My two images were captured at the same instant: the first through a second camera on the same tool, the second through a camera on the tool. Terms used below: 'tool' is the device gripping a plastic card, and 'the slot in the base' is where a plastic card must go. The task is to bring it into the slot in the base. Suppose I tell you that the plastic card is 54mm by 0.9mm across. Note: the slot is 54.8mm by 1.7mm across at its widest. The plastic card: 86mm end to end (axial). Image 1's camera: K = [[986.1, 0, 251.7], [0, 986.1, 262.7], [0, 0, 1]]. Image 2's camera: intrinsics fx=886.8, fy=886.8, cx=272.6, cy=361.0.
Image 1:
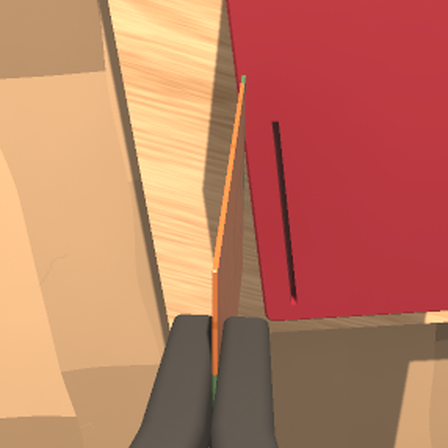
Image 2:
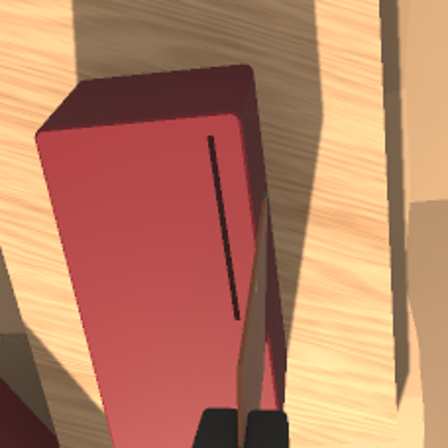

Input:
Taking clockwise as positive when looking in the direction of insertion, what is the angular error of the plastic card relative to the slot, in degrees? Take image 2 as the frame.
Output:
7°

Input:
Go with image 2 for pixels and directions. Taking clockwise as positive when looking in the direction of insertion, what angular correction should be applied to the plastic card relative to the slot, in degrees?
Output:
-7°

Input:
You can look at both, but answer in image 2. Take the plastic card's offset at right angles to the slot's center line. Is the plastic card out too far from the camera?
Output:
Yes

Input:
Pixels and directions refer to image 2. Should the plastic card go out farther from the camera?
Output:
No

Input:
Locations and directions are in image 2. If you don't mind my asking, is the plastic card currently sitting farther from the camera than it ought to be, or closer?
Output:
farther

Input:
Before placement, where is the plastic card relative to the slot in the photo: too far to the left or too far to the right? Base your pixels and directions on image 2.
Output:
It's too far to the right.

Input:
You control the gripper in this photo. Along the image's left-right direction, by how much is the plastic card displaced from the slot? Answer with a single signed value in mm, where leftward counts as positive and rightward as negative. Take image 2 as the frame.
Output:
-13.1 mm
